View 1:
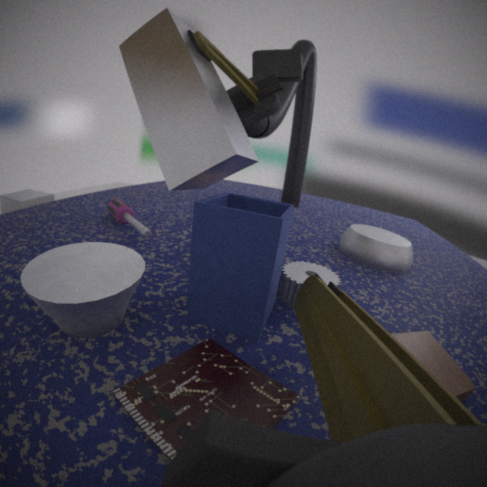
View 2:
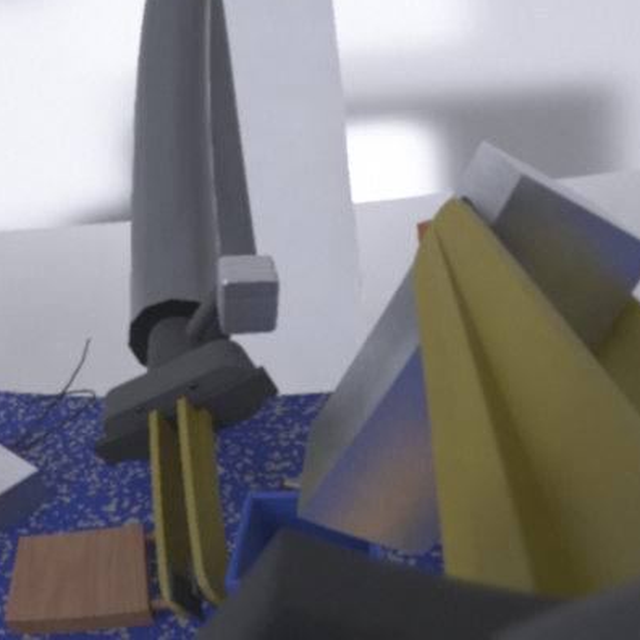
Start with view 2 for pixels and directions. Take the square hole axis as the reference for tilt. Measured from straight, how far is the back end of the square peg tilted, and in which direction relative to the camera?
9.6°, toward the camera
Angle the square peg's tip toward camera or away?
toward
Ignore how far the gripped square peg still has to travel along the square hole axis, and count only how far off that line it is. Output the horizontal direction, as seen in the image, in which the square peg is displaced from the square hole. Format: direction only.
right
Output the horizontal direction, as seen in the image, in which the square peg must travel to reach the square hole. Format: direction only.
left
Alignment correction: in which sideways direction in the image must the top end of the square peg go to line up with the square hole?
Left
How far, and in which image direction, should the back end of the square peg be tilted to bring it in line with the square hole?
32.1° to the left
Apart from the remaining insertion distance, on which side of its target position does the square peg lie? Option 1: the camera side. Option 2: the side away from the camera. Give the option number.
2
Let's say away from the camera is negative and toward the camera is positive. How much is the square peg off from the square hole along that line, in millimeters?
-2.1 mm
